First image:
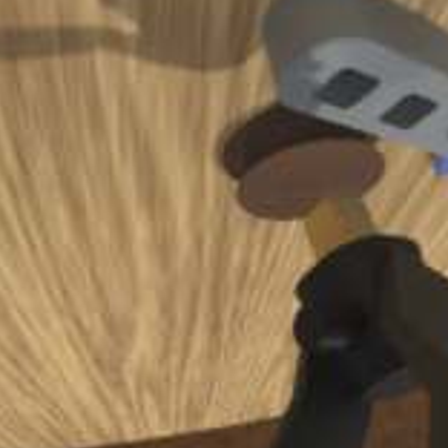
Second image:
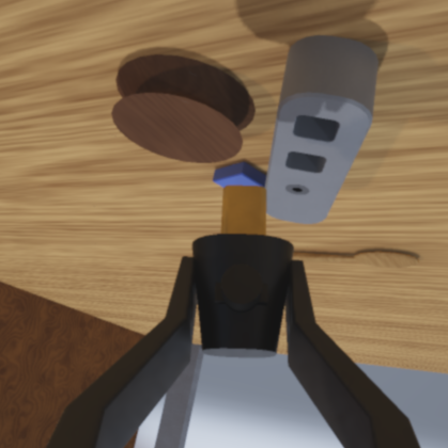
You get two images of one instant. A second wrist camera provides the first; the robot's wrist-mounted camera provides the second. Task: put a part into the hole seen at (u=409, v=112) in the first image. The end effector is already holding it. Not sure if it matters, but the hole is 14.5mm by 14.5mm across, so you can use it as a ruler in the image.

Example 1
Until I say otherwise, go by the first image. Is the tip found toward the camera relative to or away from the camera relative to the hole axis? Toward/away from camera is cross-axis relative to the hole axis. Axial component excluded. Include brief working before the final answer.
The first image: tip at (333, 212), hole at (409, 112)
The second image: tip at (244, 193), hole at (305, 162)
Let g be the gap along the axis, d the offset away from the first image's camera, and s the offset to the right in the first image
s ≈ -28.7 mm
In the first image it looks 18.0 mm out along the axis: 0.85 g + 0.52 d + 0.04 s = 18.0
In the second image it looks -17.9 mm across the axis (right is positive): -0.65 d + 0.76 s = -17.9
Solving: g = 26.2 mm, d = -6.0 mm
Answer: Toward
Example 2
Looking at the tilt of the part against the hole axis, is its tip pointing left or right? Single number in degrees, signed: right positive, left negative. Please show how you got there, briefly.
Tip at (333, 212)
50 mm back along its center line: (405, 380)
If it were straight, that would be at (384, 392)
The difference has a component of 24.8 px right
At about 4.19 px/mm, that's 24.8 / 4.19 = 5.9 mm
Its back end leans asin(5.9 / 50) = 7° that way, so its tip points left
Answer: -7
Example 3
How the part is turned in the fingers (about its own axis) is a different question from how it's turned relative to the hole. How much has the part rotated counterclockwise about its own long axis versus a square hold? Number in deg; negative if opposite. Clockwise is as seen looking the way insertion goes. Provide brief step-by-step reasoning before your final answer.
Across its tip, its midline runs from (318, 227) to (347, 197)
Square in the fingers, that would run from (318, 227) to (347, 197)
So it's rolled about 0°
Answer: 0
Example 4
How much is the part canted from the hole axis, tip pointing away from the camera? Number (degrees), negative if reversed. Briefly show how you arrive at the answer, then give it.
If it were straight, the part would be seen about 64° from end-on
It's seen about 59° from end-on
Its back end leans 64 - 59 = 5° toward the camera, so its tip points away from the camera
Answer: +5
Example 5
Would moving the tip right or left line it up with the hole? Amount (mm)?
Right, 28.7 mm
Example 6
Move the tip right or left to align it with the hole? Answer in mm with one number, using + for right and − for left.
+28.7
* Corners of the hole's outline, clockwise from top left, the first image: (375, 120), (410, 92), (442, 104), (407, 131)
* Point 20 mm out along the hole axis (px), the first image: (429, 169)
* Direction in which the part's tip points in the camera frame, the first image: [-0.37, -0.78, 0.51]
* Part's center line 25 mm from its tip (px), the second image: (242, 268)
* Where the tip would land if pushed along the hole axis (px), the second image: (258, 124)
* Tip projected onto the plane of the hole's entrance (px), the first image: (311, 132)
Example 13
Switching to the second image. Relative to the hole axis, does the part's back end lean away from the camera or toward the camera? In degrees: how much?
0°
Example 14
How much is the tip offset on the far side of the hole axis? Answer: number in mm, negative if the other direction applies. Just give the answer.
-22.2
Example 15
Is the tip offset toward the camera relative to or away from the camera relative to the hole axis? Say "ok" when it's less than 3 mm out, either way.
Toward
